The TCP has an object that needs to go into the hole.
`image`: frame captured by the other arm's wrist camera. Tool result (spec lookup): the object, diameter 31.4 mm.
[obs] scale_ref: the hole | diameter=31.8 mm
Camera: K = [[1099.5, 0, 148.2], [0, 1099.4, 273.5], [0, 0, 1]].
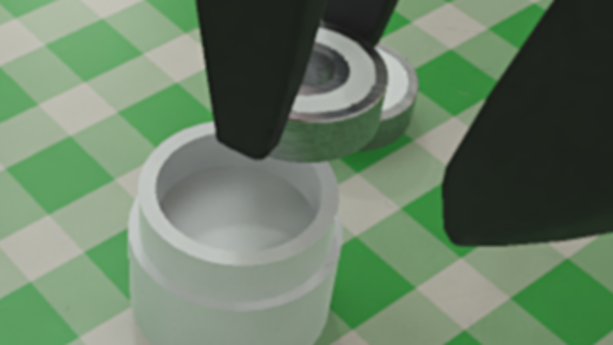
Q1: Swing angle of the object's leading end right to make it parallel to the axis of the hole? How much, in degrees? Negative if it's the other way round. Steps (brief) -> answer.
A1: Leading end at (297, 108)
10 mm back along its center line: (304, 65)
If it were straight, that would be at (302, 67)
The difference has a component of 0.9 px right
At about 5.48 px/mm, that's 0.9 / 5.48 = 0.2 mm
Its tail end leans asin(0.2 / 10) = 1° that way, so its leading end points left
=> +1

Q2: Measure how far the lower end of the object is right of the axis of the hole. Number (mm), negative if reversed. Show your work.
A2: Leading end at (297, 108), hole at (238, 188)
Gap along the axis ≈ 9.1 mm
Pushed straight in, it lands at (292, 143)
Its miss has a component of 48.8 px right
Scale that way ≈ 5.19 px/mm
Offset = 48.8 / 5.19 = 9.4 mm
=> +9.4

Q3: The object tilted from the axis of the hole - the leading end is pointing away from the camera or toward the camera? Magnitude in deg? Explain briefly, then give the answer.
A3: If it were straight, the object would be seen about 49° from end-on
It's seen about 52° from end-on
Its tail end leans 52 - 49 = 3° away from the camera, so its leading end points toward the camera
=> Toward, 3 degrees

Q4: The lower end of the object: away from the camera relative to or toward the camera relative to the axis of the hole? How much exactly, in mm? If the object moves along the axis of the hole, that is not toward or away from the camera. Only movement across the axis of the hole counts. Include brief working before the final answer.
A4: Leading end at (297, 108), hole at (238, 188)
Gap along the axis ≈ 9.1 mm
Pushed straight in, it lands at (292, 143)
Its miss has a component of 50.8 px away from the camera
Scale that way ≈ 3.64 px/mm
Offset = 50.8 / 3.64 = 14.0 mm
=> Away, 14.0 mm

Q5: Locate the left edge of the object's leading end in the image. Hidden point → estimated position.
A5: (215, 99)

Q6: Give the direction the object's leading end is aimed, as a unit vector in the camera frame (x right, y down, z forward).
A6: [-0.02, 0.68, 0.74]
